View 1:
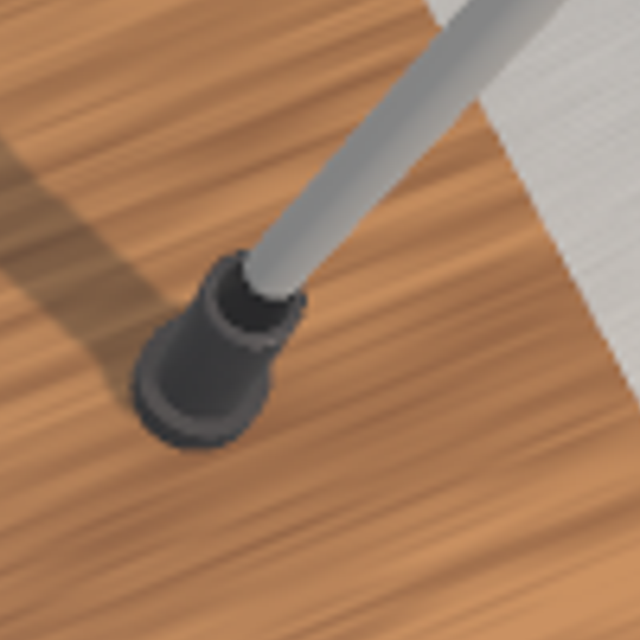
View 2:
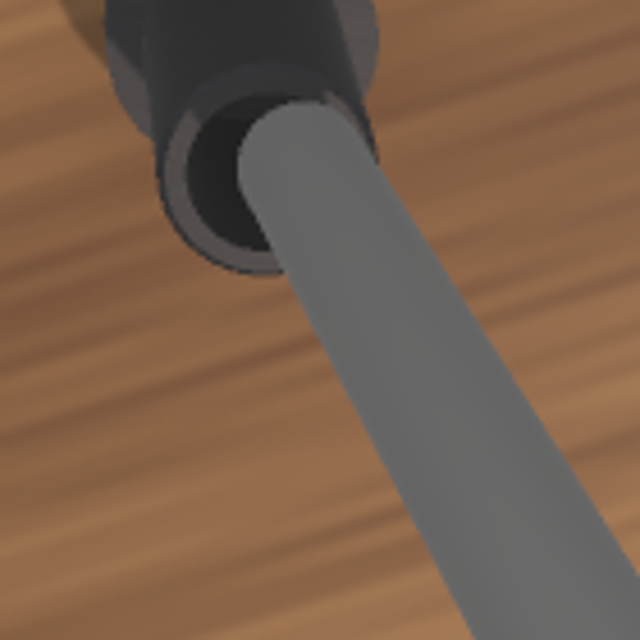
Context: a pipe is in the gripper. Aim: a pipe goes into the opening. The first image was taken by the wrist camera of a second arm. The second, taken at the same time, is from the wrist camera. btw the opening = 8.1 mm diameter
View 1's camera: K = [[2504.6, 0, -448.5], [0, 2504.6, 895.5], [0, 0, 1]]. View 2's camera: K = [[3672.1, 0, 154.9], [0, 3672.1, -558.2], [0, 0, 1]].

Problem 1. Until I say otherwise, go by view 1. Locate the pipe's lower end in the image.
(273, 270)
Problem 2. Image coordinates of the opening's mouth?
(254, 296)
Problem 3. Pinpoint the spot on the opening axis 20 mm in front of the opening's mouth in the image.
(309, 209)
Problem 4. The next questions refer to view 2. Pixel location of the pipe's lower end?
(301, 164)
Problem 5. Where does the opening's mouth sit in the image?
(268, 172)
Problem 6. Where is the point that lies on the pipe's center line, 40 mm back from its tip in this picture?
(508, 524)
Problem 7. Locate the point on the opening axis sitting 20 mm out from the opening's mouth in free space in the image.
(299, 328)
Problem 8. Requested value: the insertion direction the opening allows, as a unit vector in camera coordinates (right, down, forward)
[-0.04, -0.14, 0.99]
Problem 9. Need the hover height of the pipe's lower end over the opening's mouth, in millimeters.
3.0 mm
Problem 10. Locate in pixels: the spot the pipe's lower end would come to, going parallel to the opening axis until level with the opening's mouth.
(296, 143)
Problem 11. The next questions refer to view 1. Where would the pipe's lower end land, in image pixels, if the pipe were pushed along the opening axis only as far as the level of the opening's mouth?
(265, 282)
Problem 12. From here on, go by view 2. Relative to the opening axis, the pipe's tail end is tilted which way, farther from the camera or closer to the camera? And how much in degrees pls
Farther, 1.6°
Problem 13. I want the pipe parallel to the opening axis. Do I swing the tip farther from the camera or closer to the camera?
Farther
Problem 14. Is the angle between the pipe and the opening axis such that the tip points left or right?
Left
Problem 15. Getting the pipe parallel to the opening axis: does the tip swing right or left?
Right
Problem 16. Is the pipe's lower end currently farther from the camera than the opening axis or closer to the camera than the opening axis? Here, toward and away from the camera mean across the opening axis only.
Closer
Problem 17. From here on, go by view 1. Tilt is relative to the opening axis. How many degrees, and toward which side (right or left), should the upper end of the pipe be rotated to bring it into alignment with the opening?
6.8° to the left
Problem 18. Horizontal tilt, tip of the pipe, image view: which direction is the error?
Left
